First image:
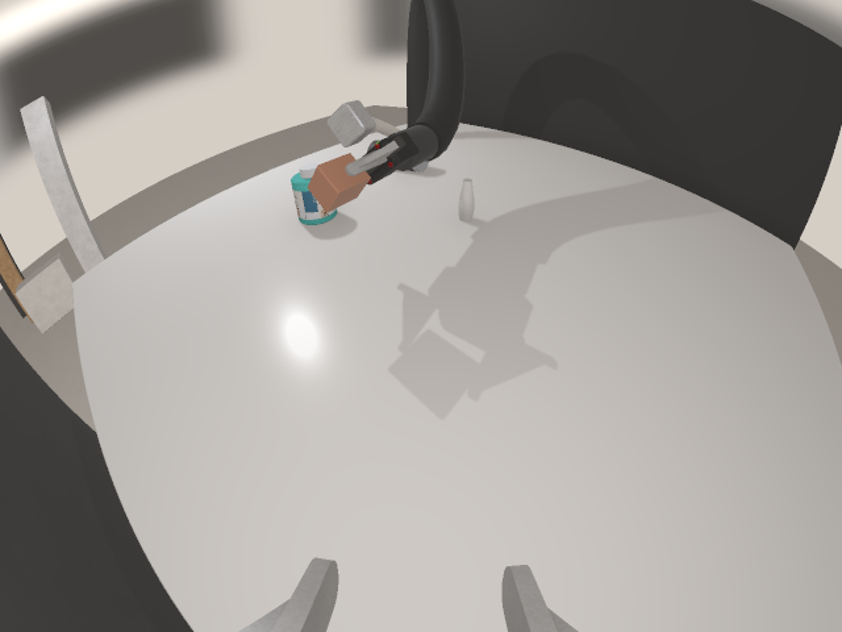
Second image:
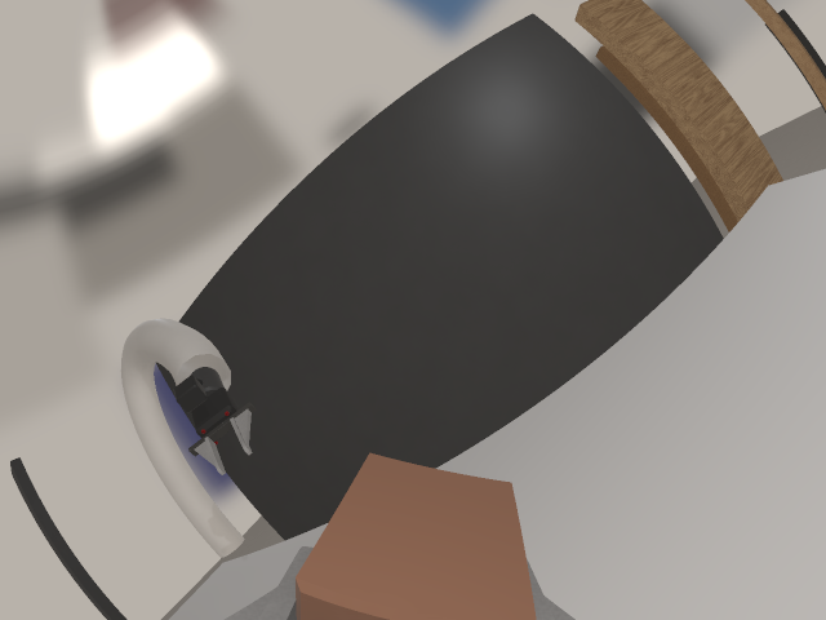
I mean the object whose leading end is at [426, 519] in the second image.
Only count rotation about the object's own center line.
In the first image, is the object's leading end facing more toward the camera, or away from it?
Toward
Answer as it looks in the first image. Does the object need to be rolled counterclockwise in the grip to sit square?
No
